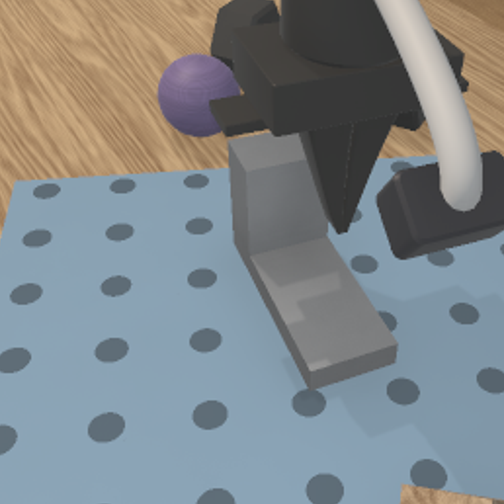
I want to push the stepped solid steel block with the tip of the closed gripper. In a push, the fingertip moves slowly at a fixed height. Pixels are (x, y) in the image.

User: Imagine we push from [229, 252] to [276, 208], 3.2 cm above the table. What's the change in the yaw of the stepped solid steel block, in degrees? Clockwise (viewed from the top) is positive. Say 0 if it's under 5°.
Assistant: 29
